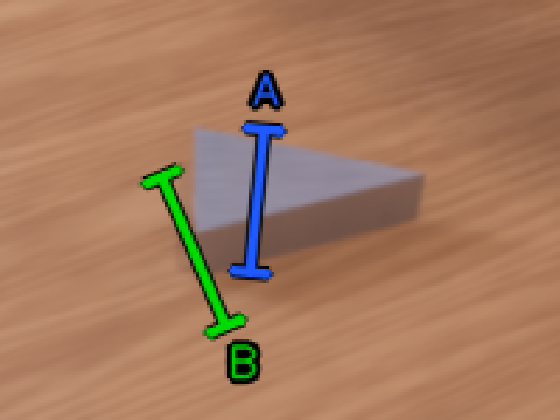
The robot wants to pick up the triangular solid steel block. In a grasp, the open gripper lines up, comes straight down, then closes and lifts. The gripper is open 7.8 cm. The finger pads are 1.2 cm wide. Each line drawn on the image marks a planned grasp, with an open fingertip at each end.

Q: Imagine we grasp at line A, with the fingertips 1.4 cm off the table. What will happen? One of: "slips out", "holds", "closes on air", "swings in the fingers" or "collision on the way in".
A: holds
